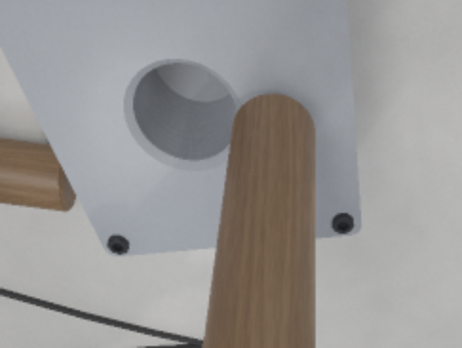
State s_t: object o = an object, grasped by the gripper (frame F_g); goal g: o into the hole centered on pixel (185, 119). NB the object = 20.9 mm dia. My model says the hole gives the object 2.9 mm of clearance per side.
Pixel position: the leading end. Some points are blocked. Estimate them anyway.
(274, 130)

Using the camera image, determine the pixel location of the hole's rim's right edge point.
(236, 130)

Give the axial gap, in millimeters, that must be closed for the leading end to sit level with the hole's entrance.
4 mm

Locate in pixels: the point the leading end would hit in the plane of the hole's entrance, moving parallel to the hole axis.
(274, 122)

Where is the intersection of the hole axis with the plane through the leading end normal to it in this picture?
(183, 128)

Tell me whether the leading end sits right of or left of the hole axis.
right
